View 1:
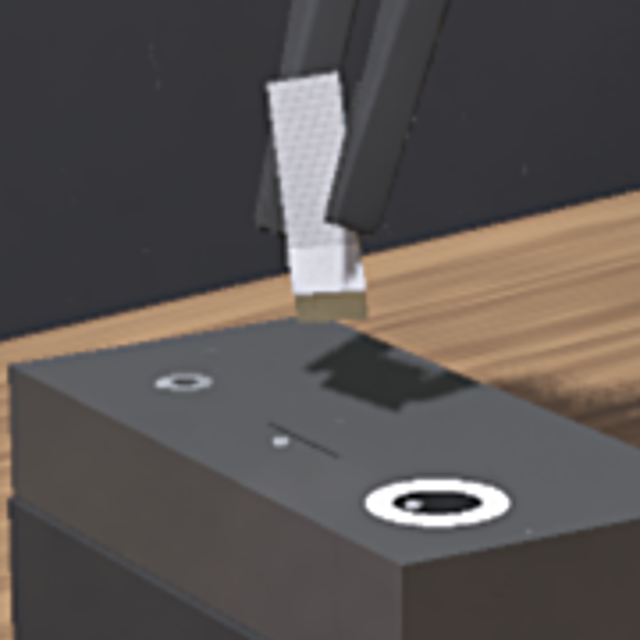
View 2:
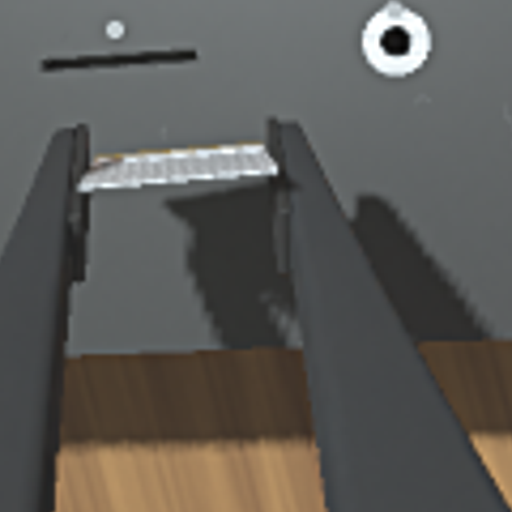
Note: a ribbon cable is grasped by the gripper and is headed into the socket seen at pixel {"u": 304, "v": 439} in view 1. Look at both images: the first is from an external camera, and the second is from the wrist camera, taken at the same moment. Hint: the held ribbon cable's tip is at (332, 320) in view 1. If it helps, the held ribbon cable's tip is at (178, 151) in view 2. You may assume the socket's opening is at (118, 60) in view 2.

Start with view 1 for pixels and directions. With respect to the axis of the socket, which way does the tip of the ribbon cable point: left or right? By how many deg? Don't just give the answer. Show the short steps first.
Tip at (332, 320)
30 mm back along its center line: (305, 99)
If it were straight, that would be at (330, 102)
The difference has a component of 25.5 px left
At about 7.5 px/mm, that's 25.5 / 7.5 = 3.4 mm
Its back end leans asin(3.4 / 30) = 7° that way, so its tip points right
Answer: 7° right

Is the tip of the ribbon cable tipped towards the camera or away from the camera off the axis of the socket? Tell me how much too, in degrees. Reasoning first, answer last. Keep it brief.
If it were straight, the ribbon cable would be seen about 75° from end-on
It's seen about 87° from end-on
Its back end leans 87 - 75 = 12° away from the camera, so its tip points towards the camera
Answer: 12° towards

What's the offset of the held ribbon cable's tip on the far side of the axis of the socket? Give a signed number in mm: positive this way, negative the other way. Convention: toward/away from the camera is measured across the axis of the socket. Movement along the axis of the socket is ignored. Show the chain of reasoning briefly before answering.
View 1: tip at (332, 320), socket at (304, 439)
View 2: tip at (178, 151), socket at (118, 60)
Let g be the gap along the axis, d the offset away from view 1's camera, and s the offset to the right in view 1
s ≈ 3.9 mm
In view 1 it looks 16.0 mm out along the axis: 0.96 g + 0.29 d = 16.0
In view 2 it looks -5.5 mm out along the axis: 0.28 g - 0.81 d + 0.51 s = -5.5
Solving: g = 12.6 mm, d = 13.6 mm
Answer: 13.6

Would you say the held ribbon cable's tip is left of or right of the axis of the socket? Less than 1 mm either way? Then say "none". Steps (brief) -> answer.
Tip at (332, 320), socket at (304, 439)
Gap along the axis ≈ 12.6 mm
Pushed straight in, it lands at (333, 410)
Its miss has a component of 29.0 px right
Scale that way ≈ 7.46 px/mm
Offset = 29.0 / 7.46 = 3.9 mm
Answer: right
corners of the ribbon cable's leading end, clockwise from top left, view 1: (298, 322), (301, 321), (367, 318), (364, 319)
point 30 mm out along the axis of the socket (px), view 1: (302, 219)
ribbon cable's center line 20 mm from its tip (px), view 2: (178, 167)
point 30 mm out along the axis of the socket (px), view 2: (35, 69)
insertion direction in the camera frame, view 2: [0.17, -0.04, 0.98]
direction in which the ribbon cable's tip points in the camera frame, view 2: [-0.07, -0.04, 1.00]
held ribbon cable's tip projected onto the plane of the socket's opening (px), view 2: (204, 142)
